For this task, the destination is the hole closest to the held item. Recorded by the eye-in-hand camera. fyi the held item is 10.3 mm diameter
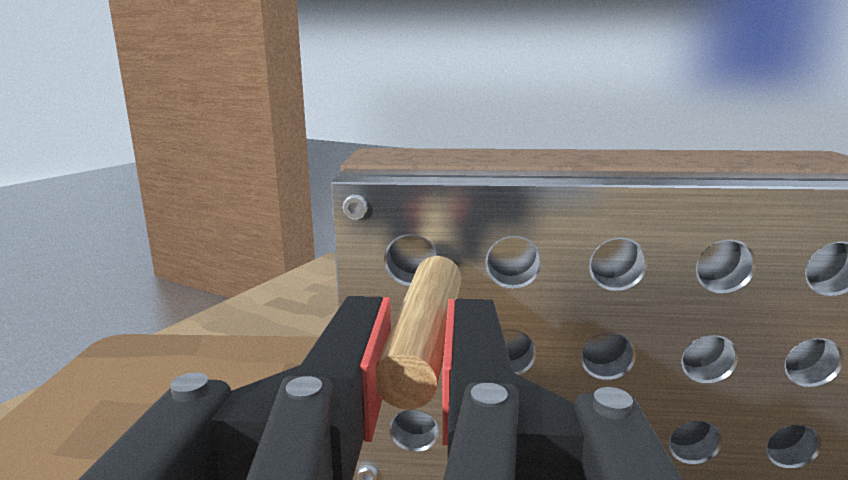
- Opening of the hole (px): (411,260)
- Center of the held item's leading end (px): (438,277)
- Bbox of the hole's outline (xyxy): [386, 236, 436, 283]
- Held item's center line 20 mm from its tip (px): (425,318)
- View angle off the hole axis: 21°
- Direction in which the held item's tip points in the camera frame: [0.15, -0.34, 0.93]
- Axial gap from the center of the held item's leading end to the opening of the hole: 5.0 mm
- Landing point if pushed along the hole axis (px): (439,269)
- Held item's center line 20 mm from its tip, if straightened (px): (433,317)
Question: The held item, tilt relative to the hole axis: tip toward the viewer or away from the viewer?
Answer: Toward
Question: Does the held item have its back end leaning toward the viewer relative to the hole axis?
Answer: No
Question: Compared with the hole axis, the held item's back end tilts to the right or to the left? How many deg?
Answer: 4° left
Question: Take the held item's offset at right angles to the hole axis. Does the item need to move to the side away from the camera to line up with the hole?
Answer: No
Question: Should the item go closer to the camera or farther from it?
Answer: Closer
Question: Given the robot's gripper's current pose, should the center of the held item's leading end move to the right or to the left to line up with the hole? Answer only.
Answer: Left
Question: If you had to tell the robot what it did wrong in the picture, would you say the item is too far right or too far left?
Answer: I'd say it's too far right.
